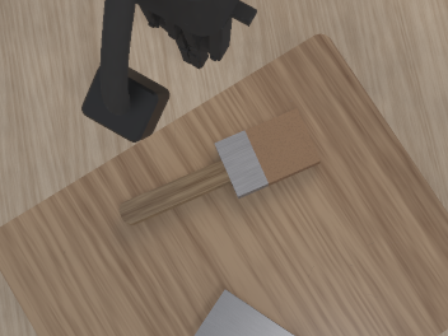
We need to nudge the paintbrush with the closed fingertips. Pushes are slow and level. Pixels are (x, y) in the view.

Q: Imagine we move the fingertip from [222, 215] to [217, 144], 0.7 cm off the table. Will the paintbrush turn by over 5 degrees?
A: Yes
